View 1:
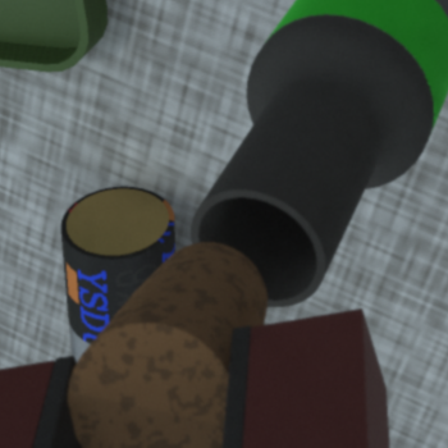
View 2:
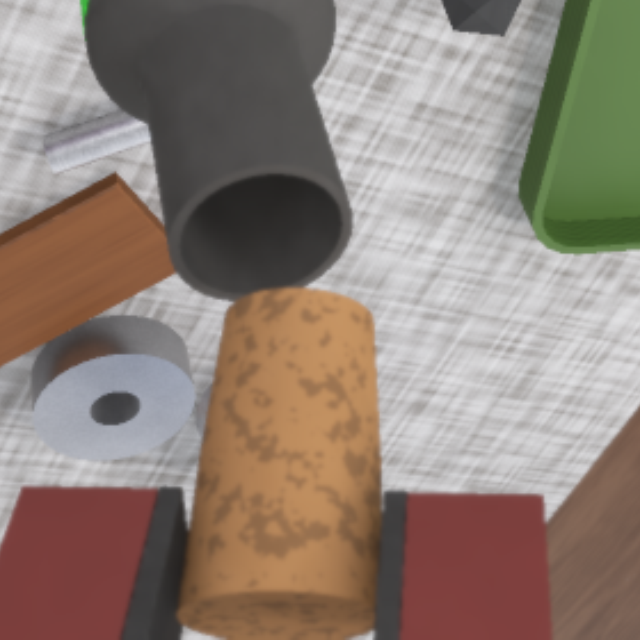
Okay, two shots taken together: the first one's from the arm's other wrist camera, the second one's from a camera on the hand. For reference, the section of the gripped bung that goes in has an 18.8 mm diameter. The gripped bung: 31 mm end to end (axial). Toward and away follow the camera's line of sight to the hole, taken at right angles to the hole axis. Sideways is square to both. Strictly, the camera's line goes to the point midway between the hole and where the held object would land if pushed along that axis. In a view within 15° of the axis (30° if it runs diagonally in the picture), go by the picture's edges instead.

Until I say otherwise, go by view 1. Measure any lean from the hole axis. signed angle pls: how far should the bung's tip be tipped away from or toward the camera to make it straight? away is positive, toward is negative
-22°
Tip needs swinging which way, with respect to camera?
Toward the camera.
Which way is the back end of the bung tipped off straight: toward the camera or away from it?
The back end is tipped toward the camera.
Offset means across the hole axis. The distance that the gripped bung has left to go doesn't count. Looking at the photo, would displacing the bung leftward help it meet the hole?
No
